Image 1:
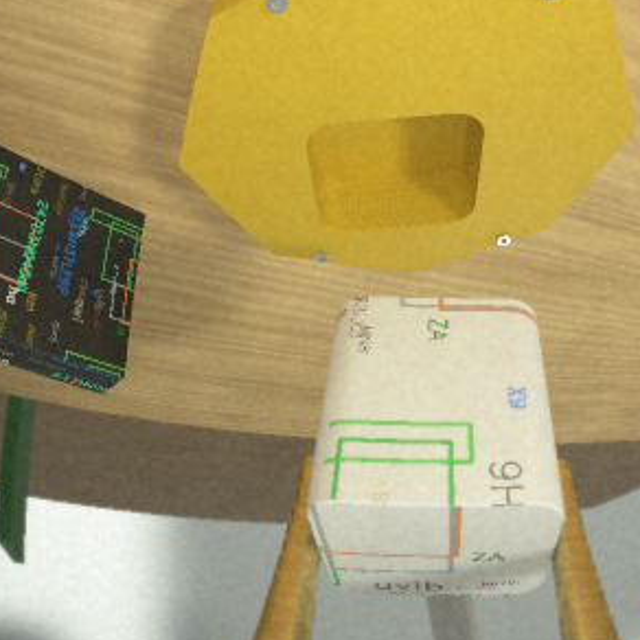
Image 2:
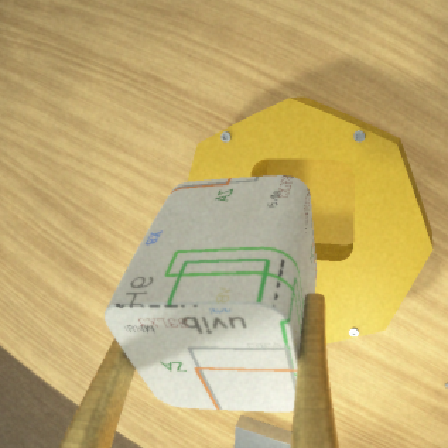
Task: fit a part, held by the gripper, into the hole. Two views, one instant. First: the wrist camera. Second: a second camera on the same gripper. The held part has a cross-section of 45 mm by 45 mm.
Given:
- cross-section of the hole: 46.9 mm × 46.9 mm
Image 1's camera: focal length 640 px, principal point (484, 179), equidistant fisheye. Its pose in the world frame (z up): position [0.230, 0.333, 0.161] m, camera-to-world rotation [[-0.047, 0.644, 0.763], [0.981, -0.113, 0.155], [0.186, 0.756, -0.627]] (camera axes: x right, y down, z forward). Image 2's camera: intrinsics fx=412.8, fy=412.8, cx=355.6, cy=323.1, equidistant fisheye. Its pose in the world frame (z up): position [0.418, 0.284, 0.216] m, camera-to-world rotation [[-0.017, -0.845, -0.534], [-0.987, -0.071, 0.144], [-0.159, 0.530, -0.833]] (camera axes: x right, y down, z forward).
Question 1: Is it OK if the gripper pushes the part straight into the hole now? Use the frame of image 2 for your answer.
Not yet. Tilt the part's tail end 8.8° left and 17.1° up in the image, pivoting on its leading end. Shift the part 3 mm right and 7 mm down in the image. Then slide it straight in.
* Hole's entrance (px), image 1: (396, 178)
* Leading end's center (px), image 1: (436, 364)
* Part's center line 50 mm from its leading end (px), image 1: (436, 554)
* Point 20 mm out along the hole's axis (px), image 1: (404, 237)
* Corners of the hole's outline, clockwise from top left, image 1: (302, 125), (487, 111), (473, 221), (322, 235)
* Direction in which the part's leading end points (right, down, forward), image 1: [-0.05, -0.54, 0.84]
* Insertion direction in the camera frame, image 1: [-0.19, -0.76, 0.63]
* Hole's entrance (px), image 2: (301, 210)
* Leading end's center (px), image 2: (245, 237)
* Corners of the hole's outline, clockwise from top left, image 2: (249, 159), (355, 160), (353, 263), (256, 255)
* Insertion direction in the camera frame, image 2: [0.16, -0.53, 0.83]
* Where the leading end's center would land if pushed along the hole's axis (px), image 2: (293, 194)
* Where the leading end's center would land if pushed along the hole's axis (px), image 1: (409, 194)
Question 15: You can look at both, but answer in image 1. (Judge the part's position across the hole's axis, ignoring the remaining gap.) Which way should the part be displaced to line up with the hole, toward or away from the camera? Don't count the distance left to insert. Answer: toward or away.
toward
